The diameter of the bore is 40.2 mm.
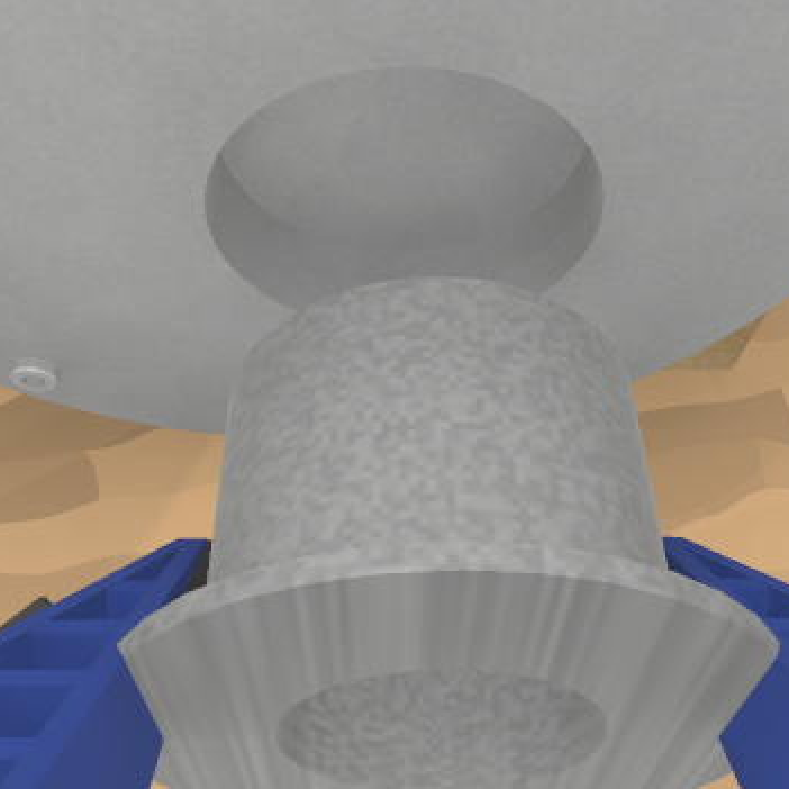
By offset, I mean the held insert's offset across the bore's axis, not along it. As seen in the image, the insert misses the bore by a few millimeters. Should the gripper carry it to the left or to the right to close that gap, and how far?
To the left, 2.2 mm
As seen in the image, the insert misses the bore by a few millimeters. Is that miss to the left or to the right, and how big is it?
To the right, 2.2 mm
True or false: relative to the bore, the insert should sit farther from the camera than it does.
False
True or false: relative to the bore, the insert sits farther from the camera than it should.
True
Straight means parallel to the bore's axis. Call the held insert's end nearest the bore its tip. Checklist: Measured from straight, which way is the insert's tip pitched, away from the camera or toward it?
The tip is pitched 11.0° away from the camera.
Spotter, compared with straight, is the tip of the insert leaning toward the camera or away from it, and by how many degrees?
Away from the camera, 11.0°
